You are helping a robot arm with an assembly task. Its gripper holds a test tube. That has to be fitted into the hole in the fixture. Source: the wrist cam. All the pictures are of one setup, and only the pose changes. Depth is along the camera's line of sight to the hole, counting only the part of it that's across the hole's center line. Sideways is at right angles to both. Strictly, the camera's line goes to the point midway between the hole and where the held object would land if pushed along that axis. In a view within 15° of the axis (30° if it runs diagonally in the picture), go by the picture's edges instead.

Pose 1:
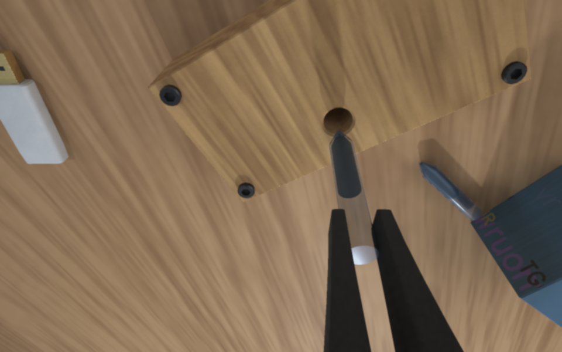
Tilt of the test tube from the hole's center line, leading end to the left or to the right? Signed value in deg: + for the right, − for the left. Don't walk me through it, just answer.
3

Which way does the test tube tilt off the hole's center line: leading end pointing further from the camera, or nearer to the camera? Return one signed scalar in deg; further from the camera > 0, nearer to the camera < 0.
-6

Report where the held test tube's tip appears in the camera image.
(338, 132)

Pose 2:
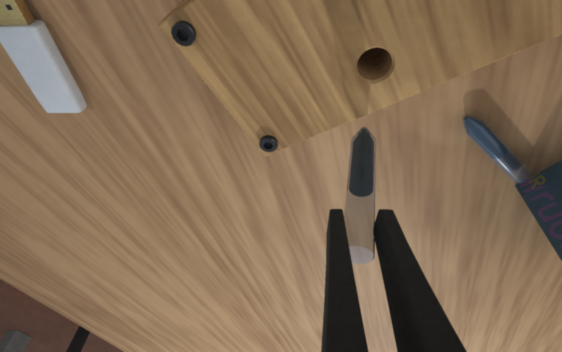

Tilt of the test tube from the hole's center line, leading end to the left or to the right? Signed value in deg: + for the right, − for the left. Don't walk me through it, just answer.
8

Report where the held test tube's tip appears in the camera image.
(364, 128)

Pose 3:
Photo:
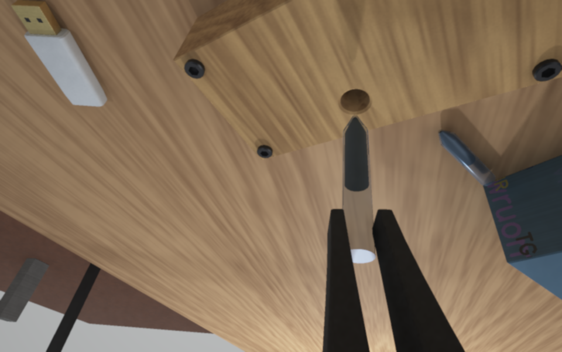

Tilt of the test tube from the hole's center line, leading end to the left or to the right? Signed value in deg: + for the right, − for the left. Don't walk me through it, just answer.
0

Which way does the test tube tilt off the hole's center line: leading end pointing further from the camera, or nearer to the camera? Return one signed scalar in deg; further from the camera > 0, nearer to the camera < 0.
0

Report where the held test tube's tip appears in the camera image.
(355, 117)

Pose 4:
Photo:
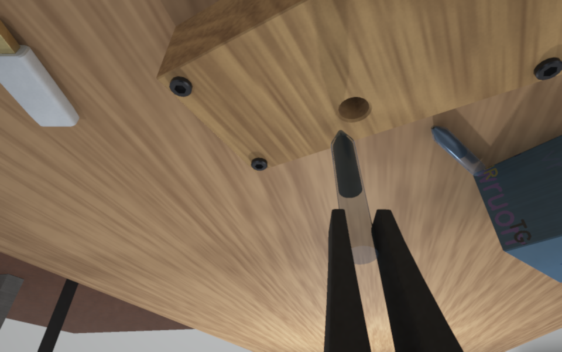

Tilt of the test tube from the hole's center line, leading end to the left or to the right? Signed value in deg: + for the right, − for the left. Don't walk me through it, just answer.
-2

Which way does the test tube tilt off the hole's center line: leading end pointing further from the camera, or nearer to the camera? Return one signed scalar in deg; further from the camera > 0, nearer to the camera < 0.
11

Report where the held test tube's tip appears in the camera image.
(340, 132)

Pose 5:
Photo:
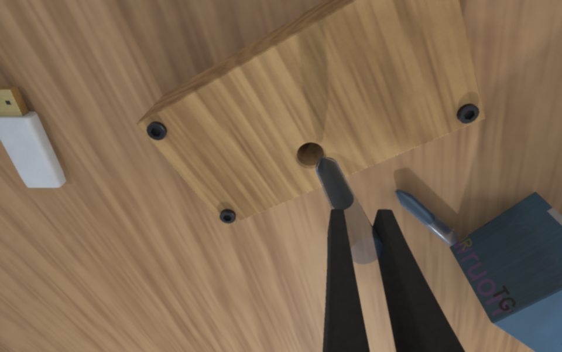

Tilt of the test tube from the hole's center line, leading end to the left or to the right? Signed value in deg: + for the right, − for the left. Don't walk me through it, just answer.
-7

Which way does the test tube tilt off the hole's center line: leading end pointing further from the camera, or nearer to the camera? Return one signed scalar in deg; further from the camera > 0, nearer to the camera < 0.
4

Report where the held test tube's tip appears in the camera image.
(322, 158)

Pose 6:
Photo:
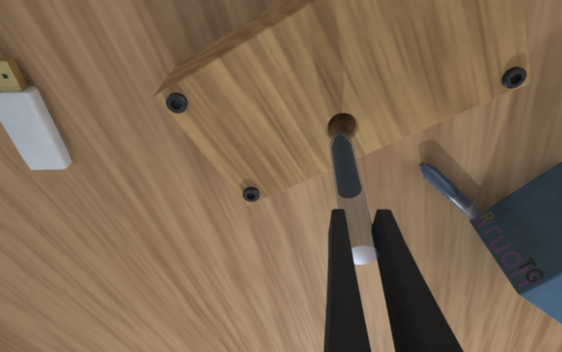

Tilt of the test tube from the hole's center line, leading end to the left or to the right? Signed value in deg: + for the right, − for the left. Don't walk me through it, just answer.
4

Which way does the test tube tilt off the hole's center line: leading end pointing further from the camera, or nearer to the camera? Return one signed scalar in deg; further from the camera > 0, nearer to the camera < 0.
-5

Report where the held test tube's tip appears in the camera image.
(338, 132)
